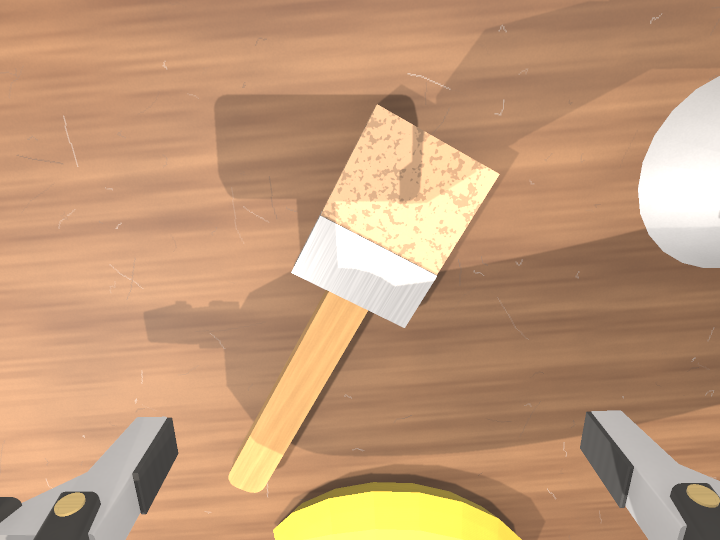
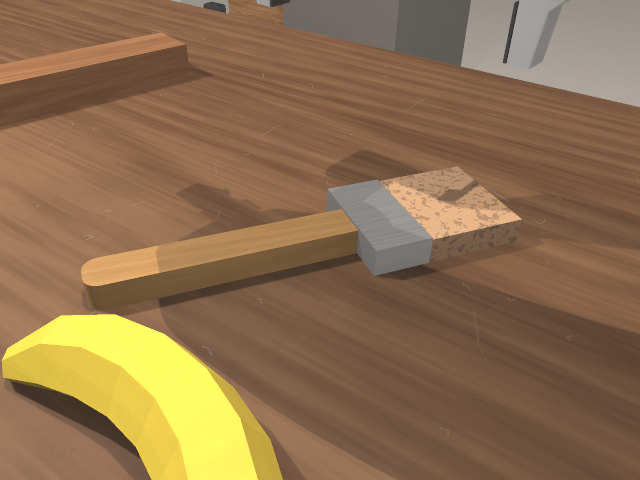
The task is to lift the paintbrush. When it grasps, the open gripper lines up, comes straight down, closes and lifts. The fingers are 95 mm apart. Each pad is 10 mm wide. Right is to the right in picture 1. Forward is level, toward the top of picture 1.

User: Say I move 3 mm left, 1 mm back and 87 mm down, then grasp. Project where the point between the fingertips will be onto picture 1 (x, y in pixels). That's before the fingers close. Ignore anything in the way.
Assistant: (363, 295)

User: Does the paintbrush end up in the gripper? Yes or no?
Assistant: Yes
